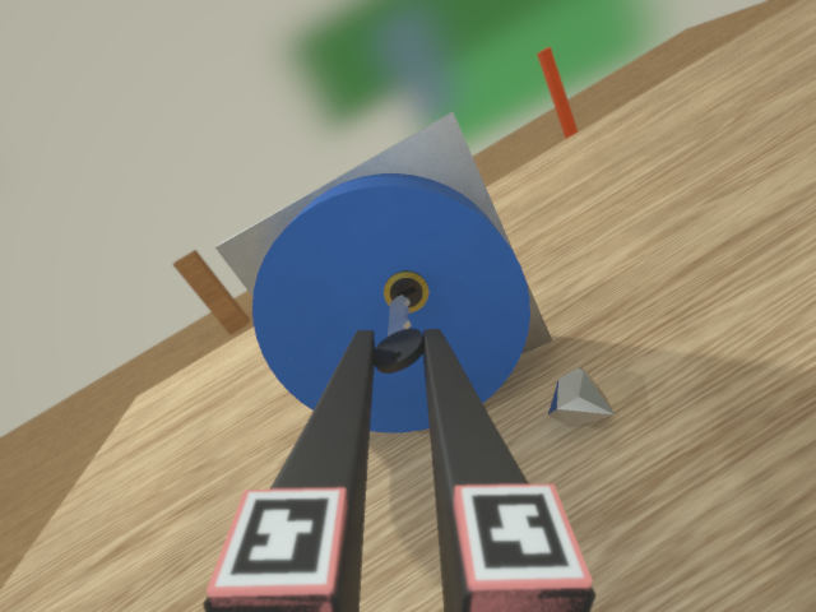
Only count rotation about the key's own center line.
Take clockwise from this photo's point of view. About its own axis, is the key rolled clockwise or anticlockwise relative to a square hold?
anticlockwise
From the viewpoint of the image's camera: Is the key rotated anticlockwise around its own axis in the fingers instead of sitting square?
yes
